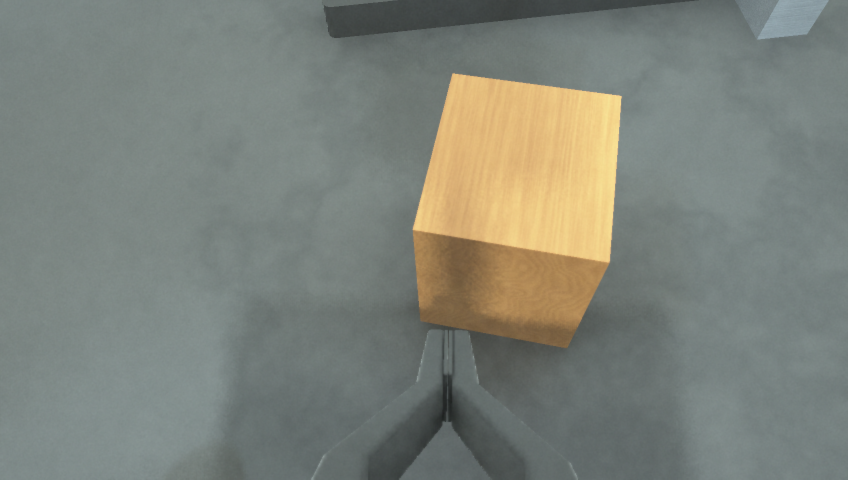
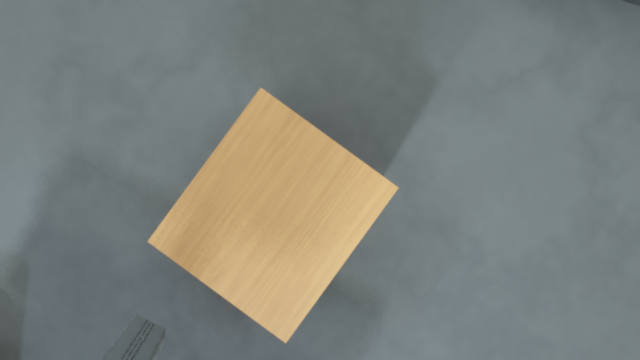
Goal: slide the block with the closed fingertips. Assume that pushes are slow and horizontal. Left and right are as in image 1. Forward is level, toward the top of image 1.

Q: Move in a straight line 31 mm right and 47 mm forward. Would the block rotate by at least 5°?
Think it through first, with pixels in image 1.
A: The push goes from (448, 352) to (543, 210).
In image 1, it goes mostly up.
The center of mass is at (512, 217). Projected to the push's height, it's at (517, 188).
The push's line passes right of the center of mass.
Pushing up, right of the center of mass, turns it counterclockwise.
Answer: Yes

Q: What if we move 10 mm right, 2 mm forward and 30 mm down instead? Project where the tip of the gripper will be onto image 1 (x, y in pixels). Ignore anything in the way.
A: (478, 378)

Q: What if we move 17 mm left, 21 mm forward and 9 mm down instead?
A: (392, 297)

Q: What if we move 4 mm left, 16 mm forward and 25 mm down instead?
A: (434, 332)

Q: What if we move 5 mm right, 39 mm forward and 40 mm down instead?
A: (458, 288)

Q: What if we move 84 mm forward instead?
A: (443, 120)

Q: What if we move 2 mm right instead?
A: (456, 352)

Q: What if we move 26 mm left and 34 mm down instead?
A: (367, 388)
